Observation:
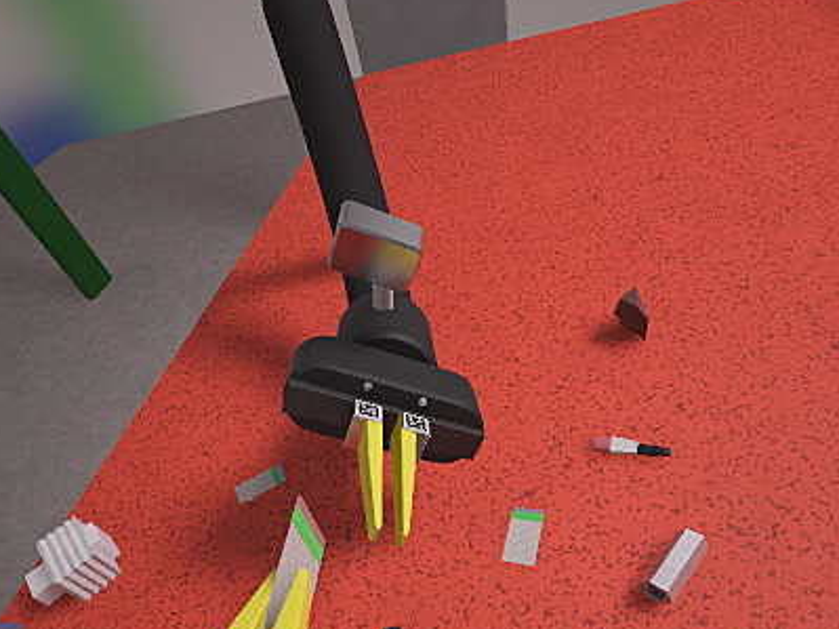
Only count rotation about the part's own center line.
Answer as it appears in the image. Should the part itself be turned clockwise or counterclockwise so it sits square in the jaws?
clockwise

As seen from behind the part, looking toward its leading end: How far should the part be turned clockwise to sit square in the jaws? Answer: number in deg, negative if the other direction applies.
13.2

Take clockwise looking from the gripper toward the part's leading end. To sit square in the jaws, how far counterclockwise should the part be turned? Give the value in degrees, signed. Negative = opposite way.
-13.2
